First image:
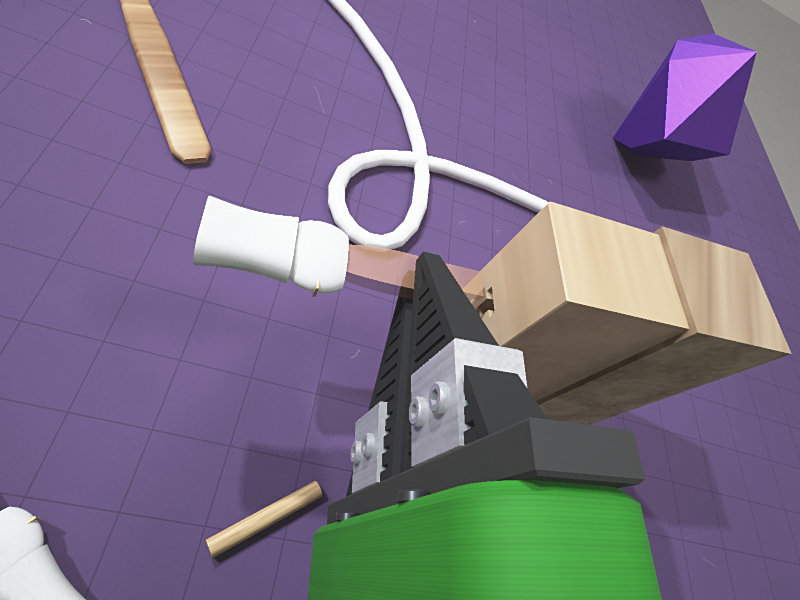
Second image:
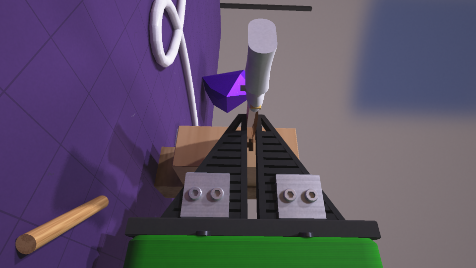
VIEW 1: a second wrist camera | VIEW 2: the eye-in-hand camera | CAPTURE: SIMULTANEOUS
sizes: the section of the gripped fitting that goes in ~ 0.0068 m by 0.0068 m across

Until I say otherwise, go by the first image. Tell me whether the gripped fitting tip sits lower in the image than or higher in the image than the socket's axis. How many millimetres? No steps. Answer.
Higher, 3.1 mm
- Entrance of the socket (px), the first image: (485, 306)
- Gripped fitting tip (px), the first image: (475, 290)
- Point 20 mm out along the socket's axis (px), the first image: (409, 290)
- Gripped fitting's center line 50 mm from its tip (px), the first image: (263, 243)
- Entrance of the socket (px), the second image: (246, 144)
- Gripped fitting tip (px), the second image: (249, 137)
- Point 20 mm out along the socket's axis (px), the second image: (248, 124)
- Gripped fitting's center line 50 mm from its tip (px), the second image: (258, 65)
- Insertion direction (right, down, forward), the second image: [-0.03, 0.49, 0.87]
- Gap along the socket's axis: 3.2 mm
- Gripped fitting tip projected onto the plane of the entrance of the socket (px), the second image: (248, 139)
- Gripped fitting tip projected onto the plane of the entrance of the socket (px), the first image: (487, 293)
